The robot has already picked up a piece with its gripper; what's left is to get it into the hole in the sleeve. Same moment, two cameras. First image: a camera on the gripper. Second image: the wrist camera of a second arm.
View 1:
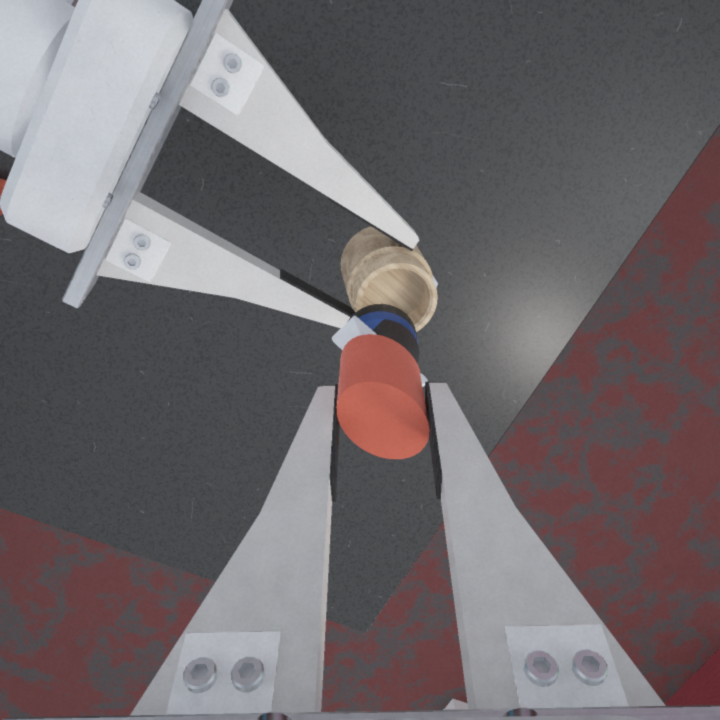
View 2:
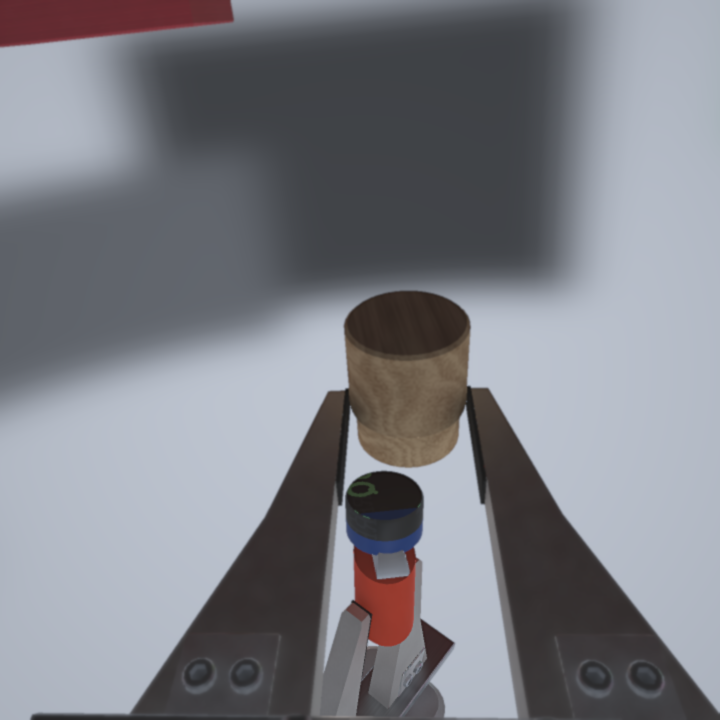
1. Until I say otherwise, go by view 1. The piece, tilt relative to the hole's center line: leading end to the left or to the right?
right
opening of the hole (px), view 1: (396, 302)
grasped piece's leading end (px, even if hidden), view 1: (379, 336)
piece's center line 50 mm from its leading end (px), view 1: (383, 415)
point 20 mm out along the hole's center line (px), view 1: (407, 327)
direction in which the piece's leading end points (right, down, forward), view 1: [0.01, -0.46, 0.89]
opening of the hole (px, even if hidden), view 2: (407, 431)
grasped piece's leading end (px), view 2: (384, 494)
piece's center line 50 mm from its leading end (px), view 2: (384, 606)
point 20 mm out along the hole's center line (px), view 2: (408, 477)
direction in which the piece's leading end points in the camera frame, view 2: [-0.01, -0.88, -0.47]
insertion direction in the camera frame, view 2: [-0.05, -0.80, -0.60]
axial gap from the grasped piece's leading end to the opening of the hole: 20.2 mm
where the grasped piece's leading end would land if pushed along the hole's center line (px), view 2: (382, 446)
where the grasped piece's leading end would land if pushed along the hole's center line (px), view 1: (370, 310)
